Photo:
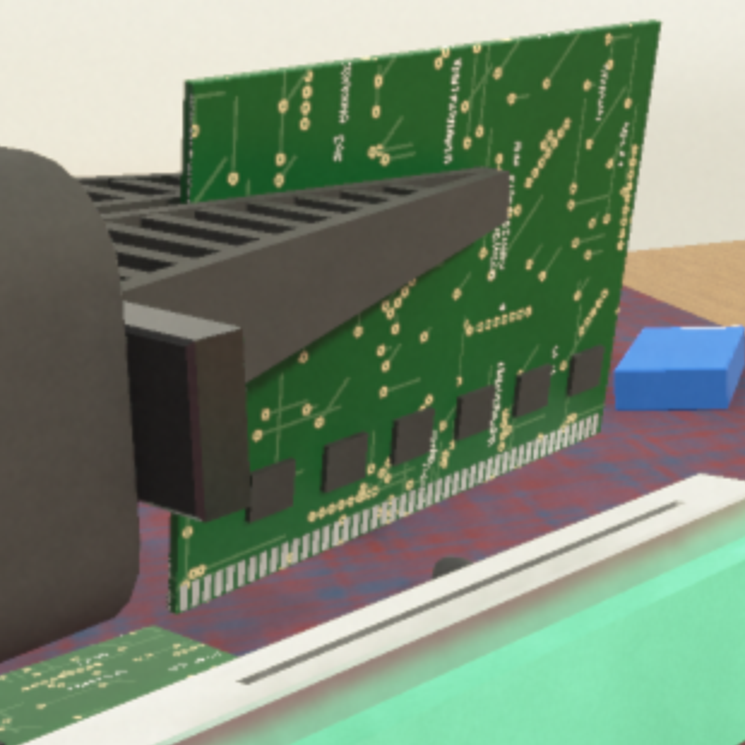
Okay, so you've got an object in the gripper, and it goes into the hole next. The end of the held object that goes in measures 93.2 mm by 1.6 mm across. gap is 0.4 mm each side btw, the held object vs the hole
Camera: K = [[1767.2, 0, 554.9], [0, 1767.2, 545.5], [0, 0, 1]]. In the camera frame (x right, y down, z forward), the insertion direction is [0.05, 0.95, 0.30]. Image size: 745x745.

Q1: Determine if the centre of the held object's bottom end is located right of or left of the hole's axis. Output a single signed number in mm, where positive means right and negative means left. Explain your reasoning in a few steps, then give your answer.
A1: Leading end at [412, 510], hole at [490, 580]
Gap along the axis ≈ 10.0 mm
Pushed straight in, it lands at [417, 575]
Its miss has a component of 72.0 px left
Scale that way ≈ 6.82 px/mm
Offset = 72.0 / 6.82 = 10.6 mm
Answer: -10.6
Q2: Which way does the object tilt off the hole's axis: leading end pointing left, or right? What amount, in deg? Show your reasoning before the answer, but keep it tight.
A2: Leading end at [412, 510]
50 mm back along its center line: [446, 176]
If it were straight, that would be at [383, 163]
The difference has a component of 61.3 px right
At about 7.38 px/mm, that's 61.3 / 7.38 = 8.3 mm
Its rear end leans asin(8.3 / 50) = 10° that way, so its leading end points left
Answer: Left, 10 degrees
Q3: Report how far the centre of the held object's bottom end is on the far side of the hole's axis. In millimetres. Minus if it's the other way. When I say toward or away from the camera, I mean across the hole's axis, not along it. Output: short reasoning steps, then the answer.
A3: Leading end at [412, 510], hole at [490, 580]
Gap along the axis ≈ 10.0 mm
Pushed straight in, it lands at [417, 575]
Its miss has a component of 10.6 px farther from the camera
Scale that way ≈ 2.14 px/mm
Offset = 10.6 / 2.14 = 5.0 mm
Answer: +5.0
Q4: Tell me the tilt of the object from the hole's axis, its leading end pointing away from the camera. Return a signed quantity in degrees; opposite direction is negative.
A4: +10
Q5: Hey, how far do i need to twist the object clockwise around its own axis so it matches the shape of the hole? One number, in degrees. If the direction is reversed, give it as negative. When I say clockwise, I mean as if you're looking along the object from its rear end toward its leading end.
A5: +4
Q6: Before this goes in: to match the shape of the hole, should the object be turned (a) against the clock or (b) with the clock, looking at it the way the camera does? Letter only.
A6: b
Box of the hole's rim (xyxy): [244, 502, 681, 681]
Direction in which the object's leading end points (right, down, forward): [-0.13, 0.88, 0.45]
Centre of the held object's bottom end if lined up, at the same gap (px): [485, 514]
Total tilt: 14 degrees
